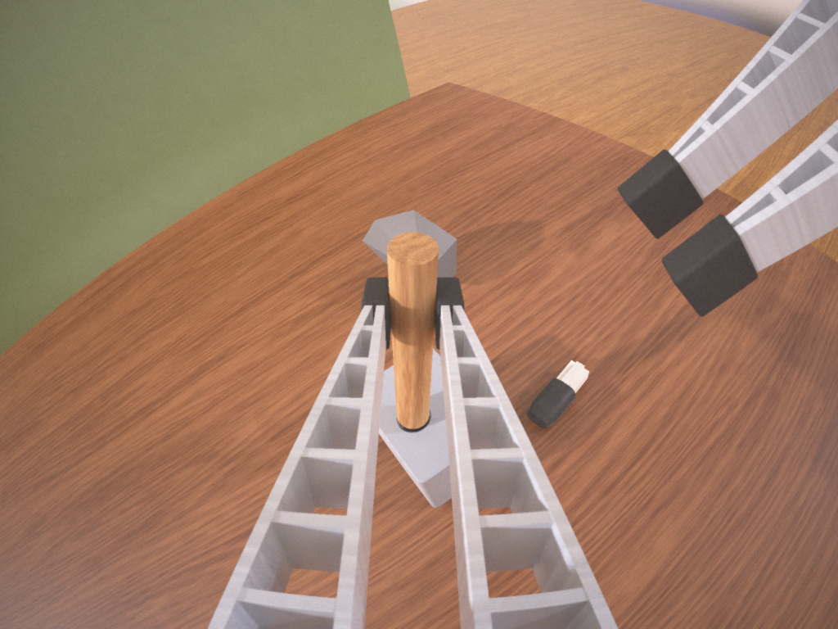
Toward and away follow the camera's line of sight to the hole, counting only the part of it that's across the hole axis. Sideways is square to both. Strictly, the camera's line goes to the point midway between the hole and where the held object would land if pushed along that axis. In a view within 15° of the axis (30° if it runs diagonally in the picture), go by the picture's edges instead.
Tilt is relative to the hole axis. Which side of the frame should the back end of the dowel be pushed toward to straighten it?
Left
